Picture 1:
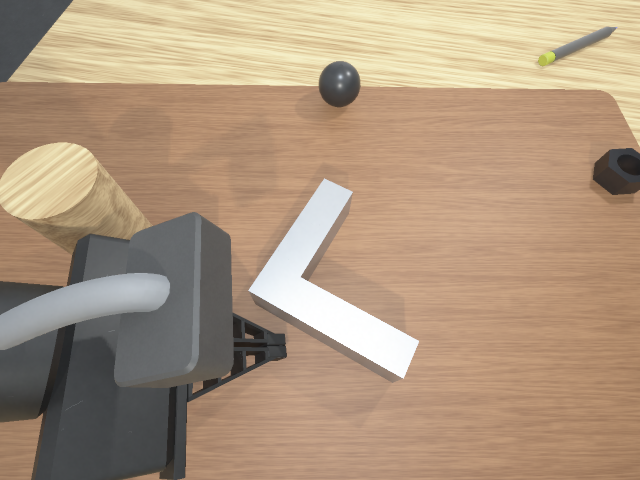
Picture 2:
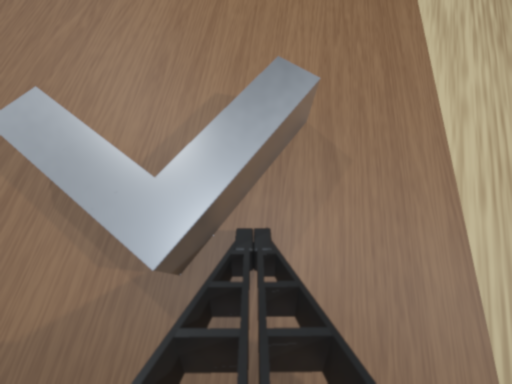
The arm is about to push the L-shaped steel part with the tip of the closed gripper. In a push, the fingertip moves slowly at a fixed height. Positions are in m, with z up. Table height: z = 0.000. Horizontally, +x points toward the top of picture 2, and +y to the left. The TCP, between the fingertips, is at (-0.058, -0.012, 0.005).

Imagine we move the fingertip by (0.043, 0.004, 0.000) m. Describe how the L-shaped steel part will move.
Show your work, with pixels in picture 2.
The push goes from (253, 238) to (247, 164).
In picture 2, it goes mostly up.
The center of mass is at (173, 163). Projected to the push's height, it's at (179, 173).
The push's line passes right of the center of mass.
Pushing up, right of the center of mass, turns it counterclockwise.
Answer: It slides, and turns counterclockwise by about 15° (seen from above).
